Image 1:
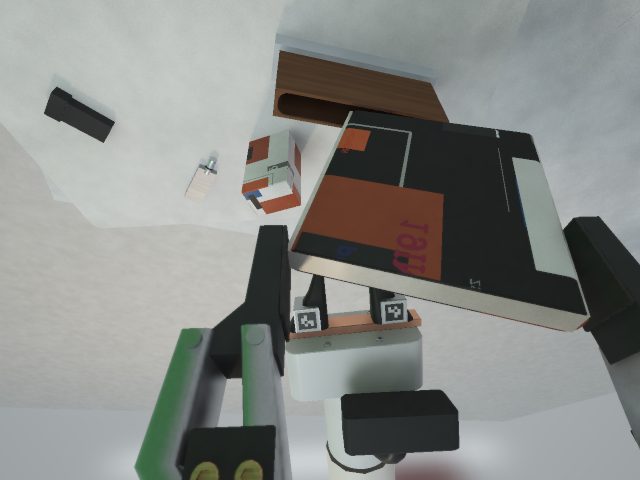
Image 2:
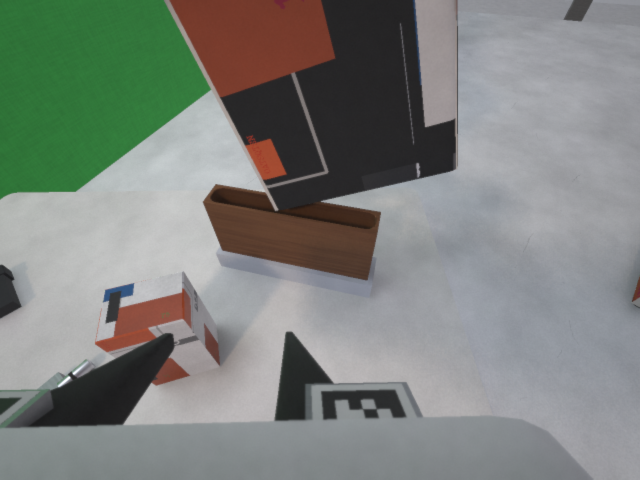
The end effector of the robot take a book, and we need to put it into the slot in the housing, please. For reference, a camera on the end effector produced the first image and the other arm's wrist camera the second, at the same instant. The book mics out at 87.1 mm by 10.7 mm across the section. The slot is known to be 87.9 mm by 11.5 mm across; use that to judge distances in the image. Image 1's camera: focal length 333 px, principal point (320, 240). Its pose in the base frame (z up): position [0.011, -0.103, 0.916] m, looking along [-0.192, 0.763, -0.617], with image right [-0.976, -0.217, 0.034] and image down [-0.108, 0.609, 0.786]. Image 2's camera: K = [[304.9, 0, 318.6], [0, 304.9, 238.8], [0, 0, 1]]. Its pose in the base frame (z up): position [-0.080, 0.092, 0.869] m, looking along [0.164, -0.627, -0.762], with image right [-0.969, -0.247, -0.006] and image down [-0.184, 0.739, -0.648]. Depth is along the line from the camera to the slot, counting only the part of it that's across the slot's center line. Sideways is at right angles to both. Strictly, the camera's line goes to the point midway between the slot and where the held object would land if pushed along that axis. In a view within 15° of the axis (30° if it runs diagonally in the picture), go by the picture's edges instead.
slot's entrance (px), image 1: (362, 118)
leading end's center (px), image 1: (435, 131)
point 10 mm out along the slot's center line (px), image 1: (364, 129)
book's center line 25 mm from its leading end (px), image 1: (433, 158)
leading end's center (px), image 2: (360, 185)
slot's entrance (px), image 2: (290, 206)
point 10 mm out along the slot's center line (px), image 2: (288, 191)
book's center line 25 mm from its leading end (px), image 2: (347, 138)
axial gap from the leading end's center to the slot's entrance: 14 mm
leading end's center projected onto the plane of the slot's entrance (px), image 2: (357, 206)
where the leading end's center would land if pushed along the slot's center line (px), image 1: (429, 115)
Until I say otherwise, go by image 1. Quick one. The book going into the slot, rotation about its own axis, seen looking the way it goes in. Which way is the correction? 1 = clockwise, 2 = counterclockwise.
1
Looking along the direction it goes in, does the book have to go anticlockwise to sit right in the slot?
No
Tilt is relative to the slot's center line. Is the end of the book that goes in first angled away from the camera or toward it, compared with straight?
away
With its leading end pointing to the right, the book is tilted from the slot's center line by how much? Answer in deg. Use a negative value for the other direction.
14
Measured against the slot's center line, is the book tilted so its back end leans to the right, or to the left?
left
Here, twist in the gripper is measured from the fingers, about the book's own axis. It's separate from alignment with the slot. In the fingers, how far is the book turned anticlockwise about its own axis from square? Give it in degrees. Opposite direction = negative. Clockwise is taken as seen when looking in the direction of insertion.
-1
